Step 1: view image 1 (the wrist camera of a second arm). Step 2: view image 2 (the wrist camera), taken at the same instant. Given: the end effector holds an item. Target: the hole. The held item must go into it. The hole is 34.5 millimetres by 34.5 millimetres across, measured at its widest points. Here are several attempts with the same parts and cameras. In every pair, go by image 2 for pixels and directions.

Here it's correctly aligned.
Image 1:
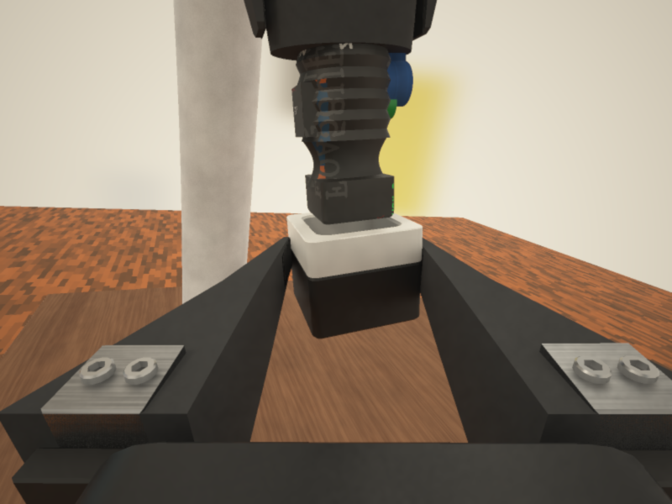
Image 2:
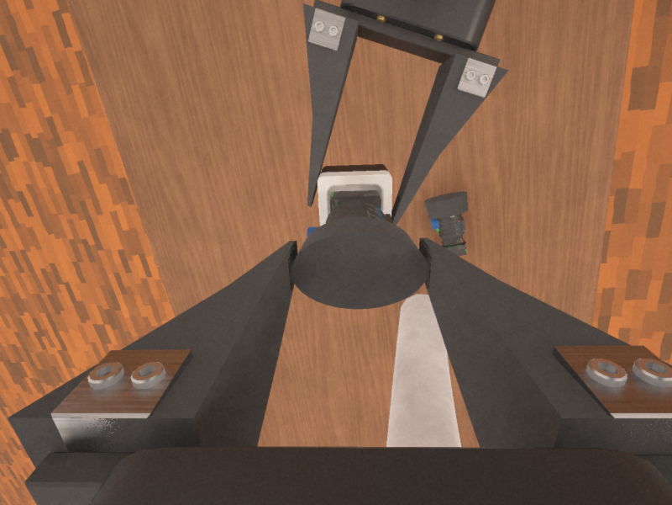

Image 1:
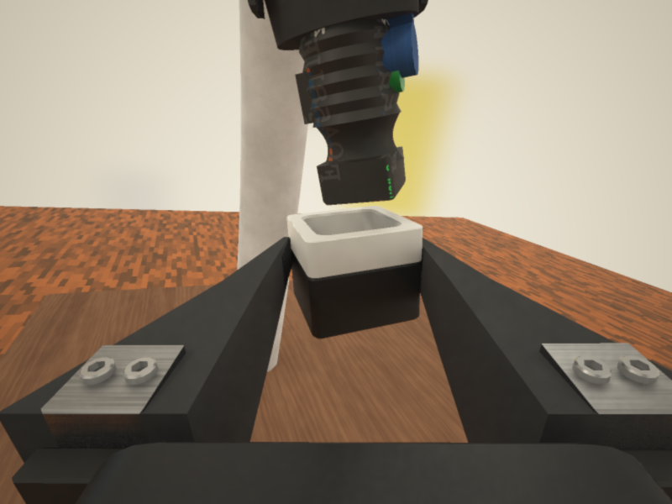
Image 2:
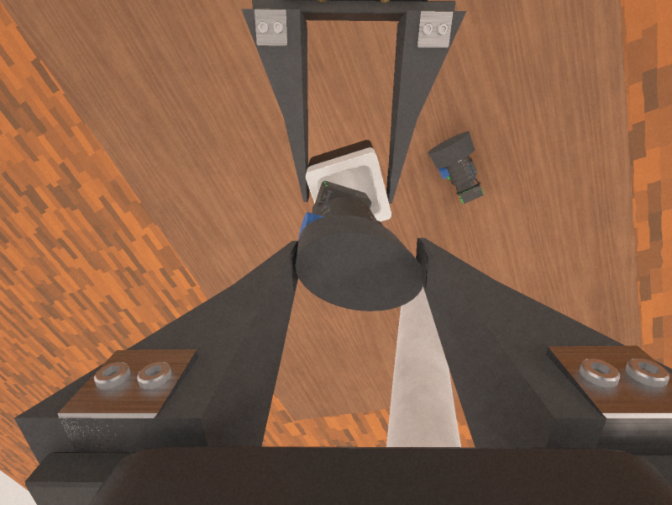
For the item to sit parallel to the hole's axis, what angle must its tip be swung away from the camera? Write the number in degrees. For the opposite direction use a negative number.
-2.2
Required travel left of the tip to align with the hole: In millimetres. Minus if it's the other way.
-8
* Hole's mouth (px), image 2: (349, 196)

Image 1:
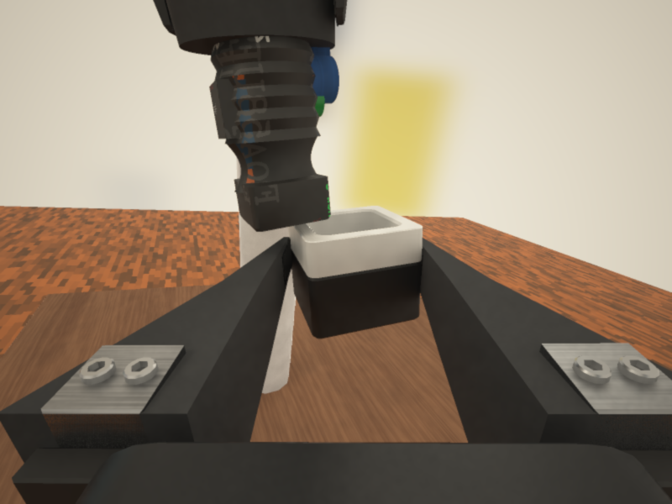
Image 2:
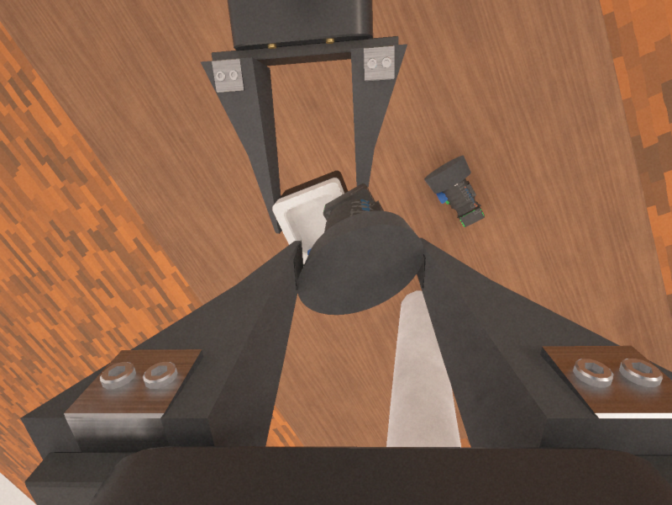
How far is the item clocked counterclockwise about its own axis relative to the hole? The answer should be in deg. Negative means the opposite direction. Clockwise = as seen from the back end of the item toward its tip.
+8.7
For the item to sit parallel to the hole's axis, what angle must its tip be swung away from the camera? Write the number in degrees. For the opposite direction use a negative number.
-1.2
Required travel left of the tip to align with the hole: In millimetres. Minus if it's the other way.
+23
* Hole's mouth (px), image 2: (316, 226)

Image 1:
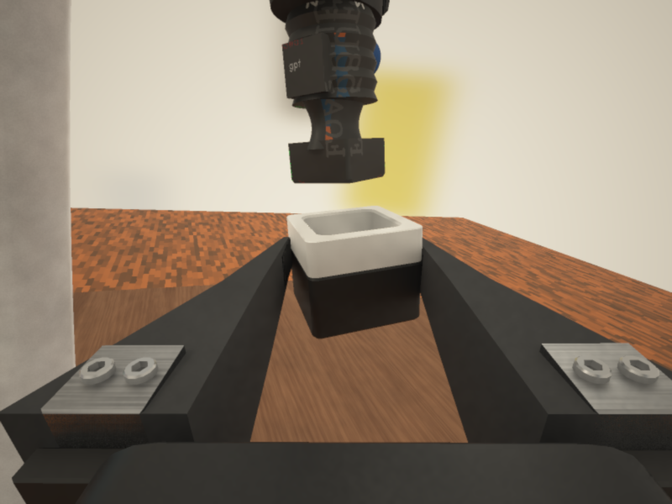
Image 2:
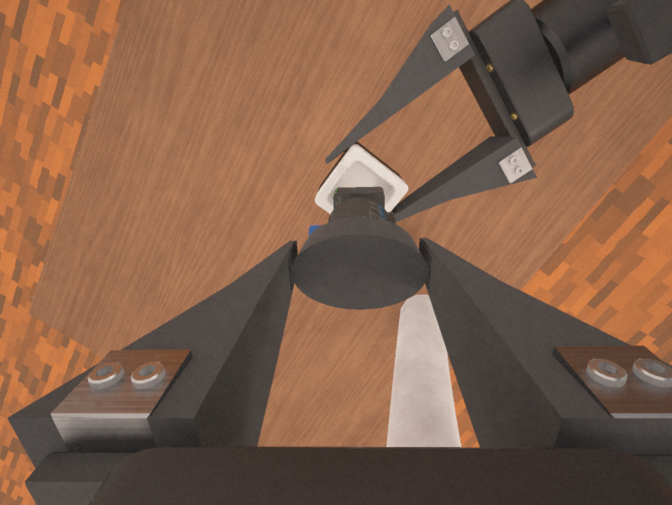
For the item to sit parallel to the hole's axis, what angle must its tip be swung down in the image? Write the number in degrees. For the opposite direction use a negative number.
+2.4
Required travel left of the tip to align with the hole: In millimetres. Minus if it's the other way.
-2
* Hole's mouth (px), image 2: (361, 194)
